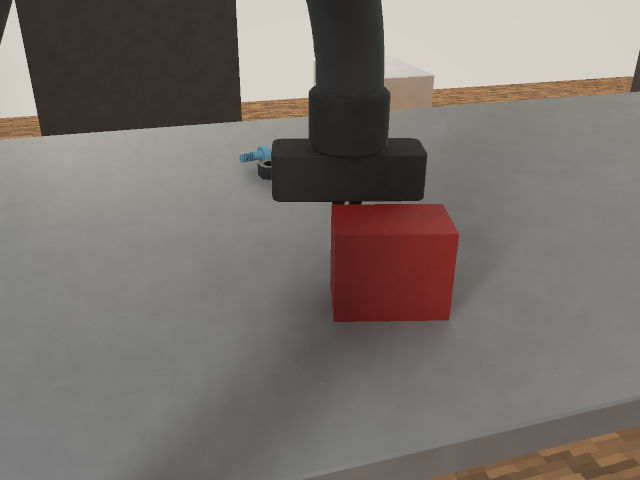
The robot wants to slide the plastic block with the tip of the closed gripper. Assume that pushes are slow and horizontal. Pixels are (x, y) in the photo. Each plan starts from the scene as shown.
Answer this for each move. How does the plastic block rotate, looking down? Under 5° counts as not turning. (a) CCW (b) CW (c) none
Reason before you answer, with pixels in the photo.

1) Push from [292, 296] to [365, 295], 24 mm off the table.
Center of mass: [389, 261]
Looking along the push, its line passes 27 mm right of the center of mass.
Pushing on the right turns it counterclockwise.
Answer: a

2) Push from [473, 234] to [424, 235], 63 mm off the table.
Center of mass: [389, 261]
Looking along the push, its line passes 1 mm right of the center of mass.
That leaves almost no lever to turn it.
Answer: c
